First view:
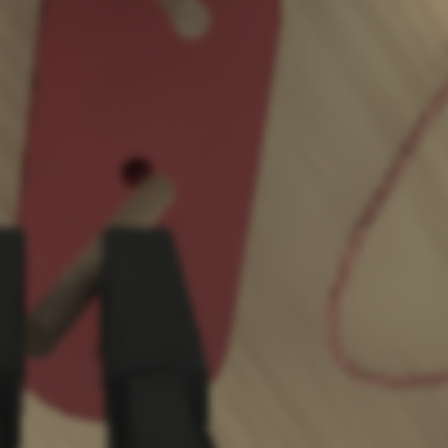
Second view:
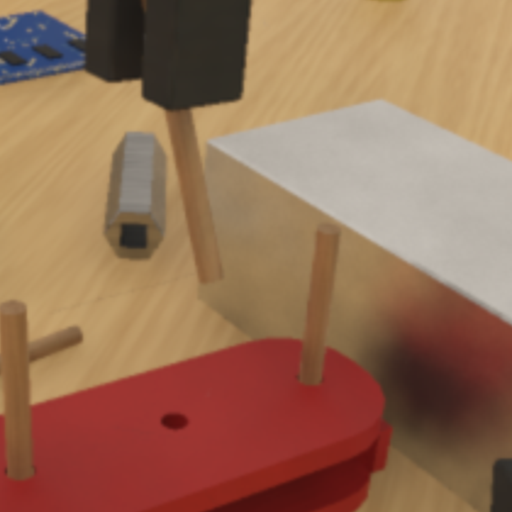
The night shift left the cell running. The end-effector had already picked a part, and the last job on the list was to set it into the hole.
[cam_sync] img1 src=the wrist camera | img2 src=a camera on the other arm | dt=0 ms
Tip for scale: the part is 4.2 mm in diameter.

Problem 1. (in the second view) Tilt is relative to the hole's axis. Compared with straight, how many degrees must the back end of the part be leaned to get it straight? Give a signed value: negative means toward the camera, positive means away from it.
-16°
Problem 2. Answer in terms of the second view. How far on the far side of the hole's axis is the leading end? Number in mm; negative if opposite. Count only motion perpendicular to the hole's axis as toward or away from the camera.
3.7
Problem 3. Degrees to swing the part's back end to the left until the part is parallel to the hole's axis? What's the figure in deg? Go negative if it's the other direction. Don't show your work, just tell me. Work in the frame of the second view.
-14
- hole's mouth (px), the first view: (136, 172)
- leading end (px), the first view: (158, 190)
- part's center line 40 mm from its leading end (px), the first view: (51, 320)
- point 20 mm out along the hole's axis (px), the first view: (151, 220)
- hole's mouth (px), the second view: (174, 421)
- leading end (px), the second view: (211, 279)
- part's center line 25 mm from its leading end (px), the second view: (180, 124)
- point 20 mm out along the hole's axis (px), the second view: (179, 321)
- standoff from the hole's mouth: 25.9 mm
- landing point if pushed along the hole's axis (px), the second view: (203, 410)
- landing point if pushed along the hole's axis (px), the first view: (138, 132)
